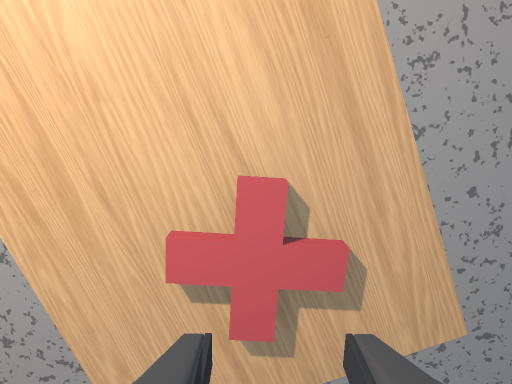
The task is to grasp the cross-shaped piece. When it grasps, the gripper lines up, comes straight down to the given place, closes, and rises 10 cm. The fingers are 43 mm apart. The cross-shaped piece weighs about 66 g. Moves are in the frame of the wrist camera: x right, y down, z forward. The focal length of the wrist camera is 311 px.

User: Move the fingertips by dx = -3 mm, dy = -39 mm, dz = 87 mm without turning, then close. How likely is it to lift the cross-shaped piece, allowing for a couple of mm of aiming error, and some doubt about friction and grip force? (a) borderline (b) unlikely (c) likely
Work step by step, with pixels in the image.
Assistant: Open fingertips: [228, 212] and [299, 213]
Their height above the table: 6 mm
Way in: clear.
The fingers overlap it by 7 mm from their tips.
Width at the pads: 29 mm
Once gripped, the pads press on it head-on.
Weight: about 66 g
Center of mass: [256, 261], 32 mm horizontally from the middle of where it's gripped
The pads can hold that.
Answer: c
